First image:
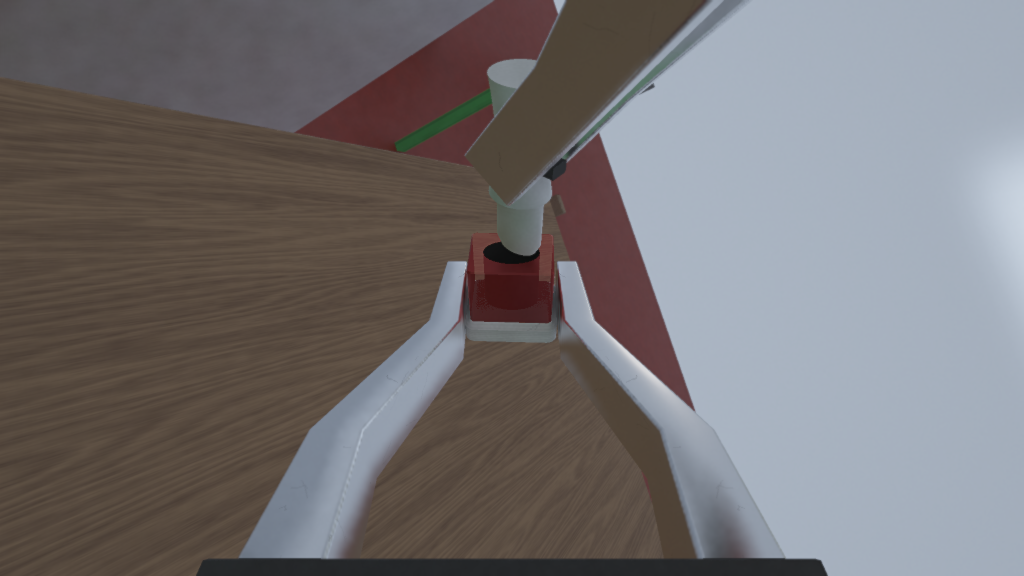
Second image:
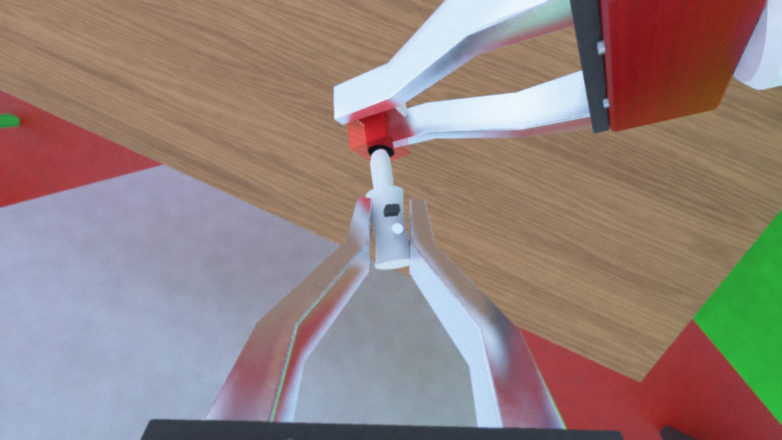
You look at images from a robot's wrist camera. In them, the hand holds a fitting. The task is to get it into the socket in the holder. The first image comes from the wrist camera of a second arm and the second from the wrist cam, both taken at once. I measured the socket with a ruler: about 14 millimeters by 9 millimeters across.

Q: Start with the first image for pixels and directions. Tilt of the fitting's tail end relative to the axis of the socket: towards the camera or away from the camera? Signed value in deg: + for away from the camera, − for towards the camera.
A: -1
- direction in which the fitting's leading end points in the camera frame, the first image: [-0.02, 0.72, 0.69]
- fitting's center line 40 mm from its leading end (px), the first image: x=524, y=84
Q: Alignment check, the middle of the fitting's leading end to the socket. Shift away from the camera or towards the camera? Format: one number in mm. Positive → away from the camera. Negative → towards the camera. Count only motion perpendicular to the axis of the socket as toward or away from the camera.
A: -0.3
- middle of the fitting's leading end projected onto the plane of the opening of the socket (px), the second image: x=378, y=150
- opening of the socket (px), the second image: x=381, y=152
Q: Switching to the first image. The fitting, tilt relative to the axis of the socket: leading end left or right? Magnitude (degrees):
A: left, 1 degree
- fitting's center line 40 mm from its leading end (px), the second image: x=394, y=258
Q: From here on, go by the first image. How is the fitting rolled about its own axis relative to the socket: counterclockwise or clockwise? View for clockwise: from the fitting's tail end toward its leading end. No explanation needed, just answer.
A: clockwise
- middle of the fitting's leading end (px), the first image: x=518, y=245
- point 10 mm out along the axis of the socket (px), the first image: x=511, y=219
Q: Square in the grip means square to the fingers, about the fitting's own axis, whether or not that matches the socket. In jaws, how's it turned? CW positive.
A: +9°
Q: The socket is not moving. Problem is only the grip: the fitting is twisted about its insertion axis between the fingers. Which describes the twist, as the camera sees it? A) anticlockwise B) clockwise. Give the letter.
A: B
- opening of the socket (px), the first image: x=511, y=252
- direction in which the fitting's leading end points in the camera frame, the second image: [-0.14, -0.94, 0.31]
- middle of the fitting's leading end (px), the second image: x=379, y=155
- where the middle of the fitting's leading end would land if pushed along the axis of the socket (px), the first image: x=518, y=251
